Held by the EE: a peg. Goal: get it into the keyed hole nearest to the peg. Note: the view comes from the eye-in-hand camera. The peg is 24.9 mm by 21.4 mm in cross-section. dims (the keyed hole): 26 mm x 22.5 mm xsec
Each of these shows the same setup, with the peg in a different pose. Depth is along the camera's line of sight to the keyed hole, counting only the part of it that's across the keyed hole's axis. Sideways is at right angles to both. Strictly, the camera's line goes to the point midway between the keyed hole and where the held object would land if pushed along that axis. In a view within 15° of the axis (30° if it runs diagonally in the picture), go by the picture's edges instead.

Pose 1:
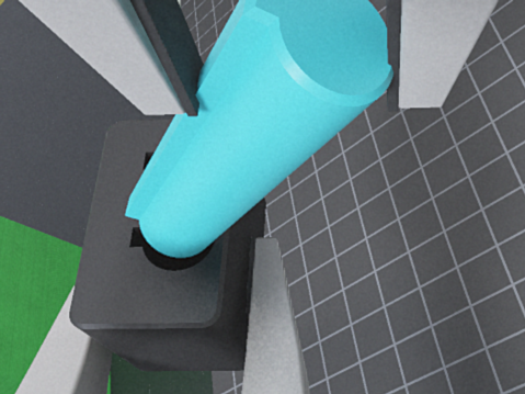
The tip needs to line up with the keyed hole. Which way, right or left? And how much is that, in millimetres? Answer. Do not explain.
Left, 2.0 mm
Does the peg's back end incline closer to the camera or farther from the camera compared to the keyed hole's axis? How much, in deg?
Closer, 26.9°
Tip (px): (177, 222)
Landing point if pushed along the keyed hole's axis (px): (186, 236)

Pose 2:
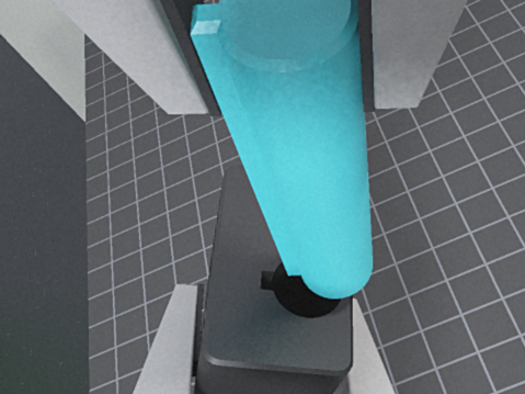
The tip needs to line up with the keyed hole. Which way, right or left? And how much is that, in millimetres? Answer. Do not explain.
Left, 5.3 mm
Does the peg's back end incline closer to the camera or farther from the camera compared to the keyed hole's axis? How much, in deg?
Closer, 15.5°
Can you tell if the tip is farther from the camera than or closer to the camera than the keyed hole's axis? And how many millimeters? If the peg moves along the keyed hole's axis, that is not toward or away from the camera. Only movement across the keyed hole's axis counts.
Farther, 2.1 mm
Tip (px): (336, 265)
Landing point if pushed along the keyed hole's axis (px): (325, 287)

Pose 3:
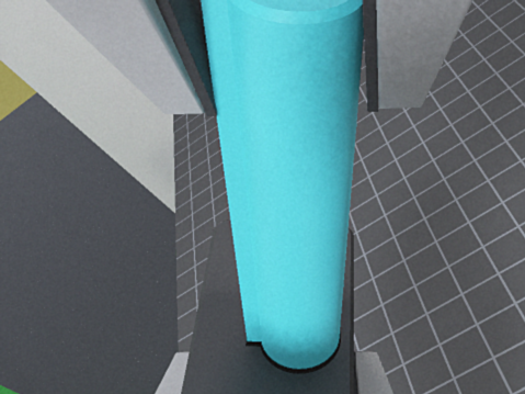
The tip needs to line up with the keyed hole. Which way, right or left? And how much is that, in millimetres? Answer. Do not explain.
0.0 mm
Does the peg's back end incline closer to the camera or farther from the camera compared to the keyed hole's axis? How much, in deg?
Farther, 0.1°
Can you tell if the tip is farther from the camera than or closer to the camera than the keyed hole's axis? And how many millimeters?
Farther, 0.3 mm
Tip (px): (300, 336)
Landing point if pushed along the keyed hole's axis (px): (300, 336)

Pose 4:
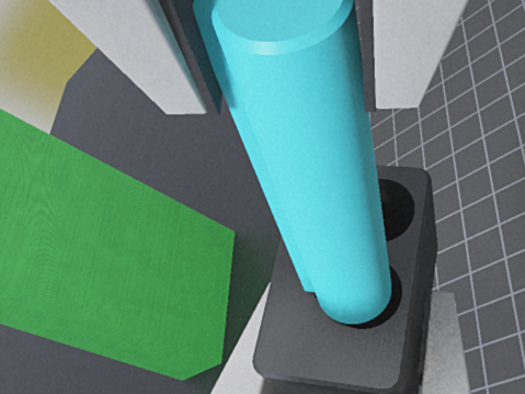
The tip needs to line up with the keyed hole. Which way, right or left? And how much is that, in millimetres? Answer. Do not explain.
Right, 2.4 mm
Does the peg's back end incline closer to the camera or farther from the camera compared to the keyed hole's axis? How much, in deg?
Farther, 3.4°
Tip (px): (354, 291)
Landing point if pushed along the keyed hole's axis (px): (356, 294)
